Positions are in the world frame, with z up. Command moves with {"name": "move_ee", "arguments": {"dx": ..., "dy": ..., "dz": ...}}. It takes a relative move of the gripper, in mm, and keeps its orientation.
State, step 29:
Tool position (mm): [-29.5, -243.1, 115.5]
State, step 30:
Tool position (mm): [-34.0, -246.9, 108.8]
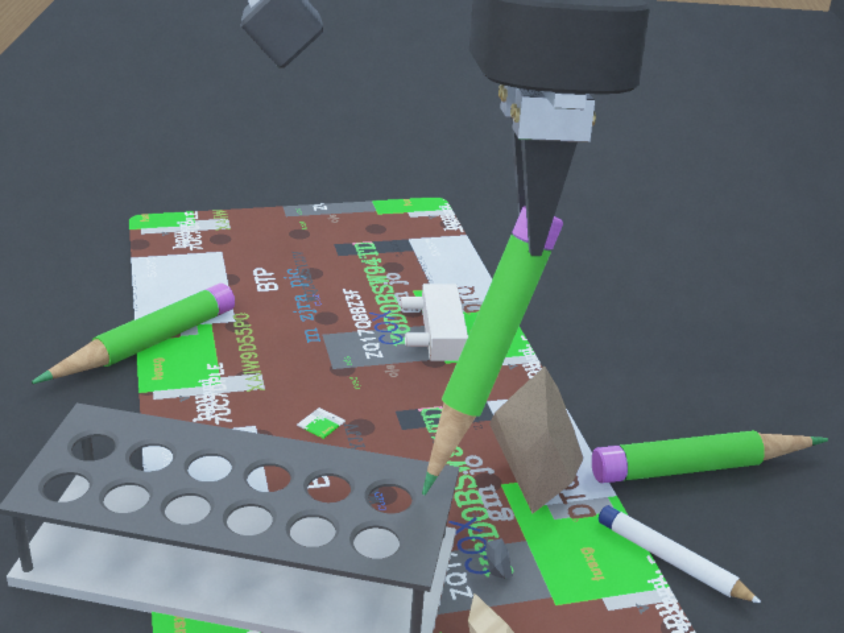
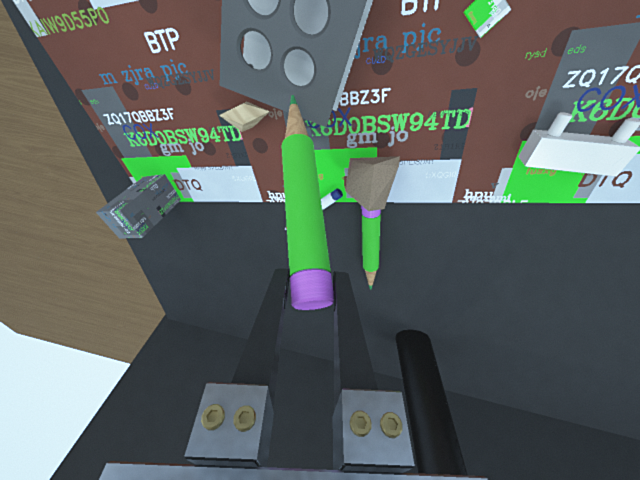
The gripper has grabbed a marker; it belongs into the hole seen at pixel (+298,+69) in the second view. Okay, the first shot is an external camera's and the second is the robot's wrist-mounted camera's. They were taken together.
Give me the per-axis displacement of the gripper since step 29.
[-4.5, -3.8, -6.7]
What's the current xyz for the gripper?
[-34.0, -246.9, 108.8]
